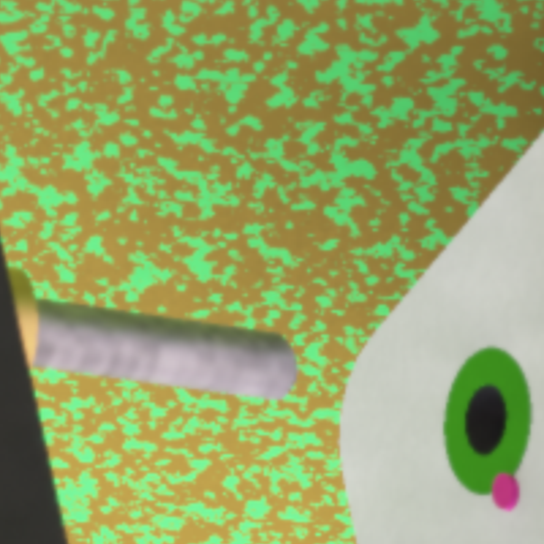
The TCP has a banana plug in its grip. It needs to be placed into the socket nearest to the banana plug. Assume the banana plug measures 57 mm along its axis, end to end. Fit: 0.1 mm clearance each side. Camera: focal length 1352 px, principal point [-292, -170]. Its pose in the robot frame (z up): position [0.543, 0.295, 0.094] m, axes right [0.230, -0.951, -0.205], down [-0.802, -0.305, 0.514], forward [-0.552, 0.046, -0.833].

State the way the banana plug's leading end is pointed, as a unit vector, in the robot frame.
[0.01, -0.98, -0.21]
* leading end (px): [284, 367]
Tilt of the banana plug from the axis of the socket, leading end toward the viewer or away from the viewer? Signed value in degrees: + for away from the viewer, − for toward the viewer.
8
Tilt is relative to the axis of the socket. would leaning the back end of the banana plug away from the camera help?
yes
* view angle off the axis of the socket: 59 degrees
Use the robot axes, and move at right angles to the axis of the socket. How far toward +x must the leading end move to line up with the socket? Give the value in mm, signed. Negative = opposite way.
1.2
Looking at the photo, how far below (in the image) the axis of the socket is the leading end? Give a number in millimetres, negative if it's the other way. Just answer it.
0.9
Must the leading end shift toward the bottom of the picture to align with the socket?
no
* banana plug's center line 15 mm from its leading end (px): [59, 335]
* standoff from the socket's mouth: 12.4 mm
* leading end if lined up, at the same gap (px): [292, 355]
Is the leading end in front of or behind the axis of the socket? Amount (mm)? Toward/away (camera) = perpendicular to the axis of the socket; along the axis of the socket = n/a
behind, 0.8 mm
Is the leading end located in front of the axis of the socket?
no
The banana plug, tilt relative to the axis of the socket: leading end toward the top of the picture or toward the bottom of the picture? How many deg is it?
up, 9 degrees
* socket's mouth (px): [486, 419]
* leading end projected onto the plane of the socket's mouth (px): [476, 431]
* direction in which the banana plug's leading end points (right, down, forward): [0.98, 0.18, 0.13]
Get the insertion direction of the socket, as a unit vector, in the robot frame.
[0.00, -1.00, 0.00]
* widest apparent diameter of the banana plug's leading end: 47 px
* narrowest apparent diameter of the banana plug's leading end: 25 px
